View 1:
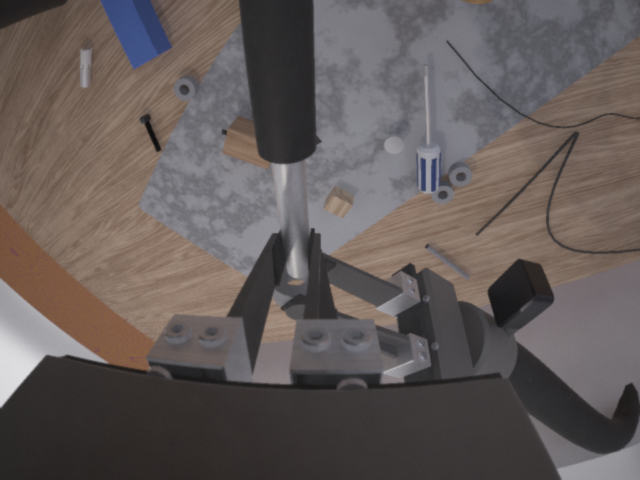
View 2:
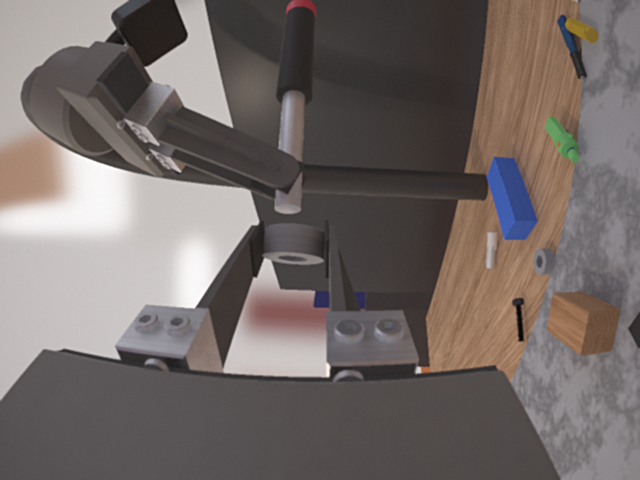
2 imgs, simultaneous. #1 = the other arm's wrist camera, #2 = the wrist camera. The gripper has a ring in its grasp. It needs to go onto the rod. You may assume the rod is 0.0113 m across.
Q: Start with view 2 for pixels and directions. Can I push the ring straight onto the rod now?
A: No. Tilt the ring's back end 3.2° right and 2.2° toward the camera, pivoting on its leading end. Move the ring 3 mm left and 2 mm toward the camera. Then guide it straight on.
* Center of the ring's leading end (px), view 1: (295, 274)
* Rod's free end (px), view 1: (299, 268)
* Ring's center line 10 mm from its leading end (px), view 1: (296, 287)
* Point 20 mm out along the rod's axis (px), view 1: (302, 292)
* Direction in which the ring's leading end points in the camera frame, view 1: [0.03, -0.71, -0.70]
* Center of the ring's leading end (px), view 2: (295, 232)
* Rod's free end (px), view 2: (287, 209)
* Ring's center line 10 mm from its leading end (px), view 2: (293, 255)
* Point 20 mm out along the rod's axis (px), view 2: (286, 254)
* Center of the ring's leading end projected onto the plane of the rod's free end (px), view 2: (295, 211)
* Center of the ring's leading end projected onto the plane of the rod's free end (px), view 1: (293, 262)
